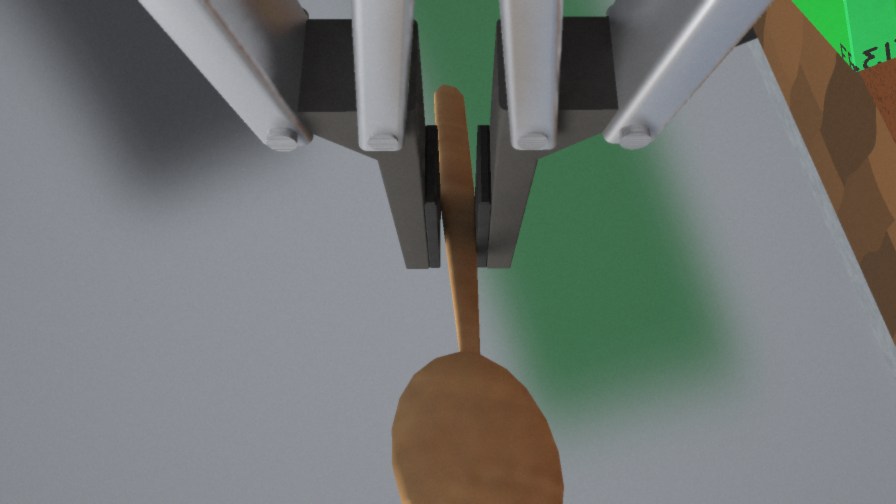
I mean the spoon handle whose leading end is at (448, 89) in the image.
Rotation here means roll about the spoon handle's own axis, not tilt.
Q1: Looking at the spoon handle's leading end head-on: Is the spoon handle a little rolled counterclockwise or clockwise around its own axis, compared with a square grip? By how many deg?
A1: Counterclockwise, 16°
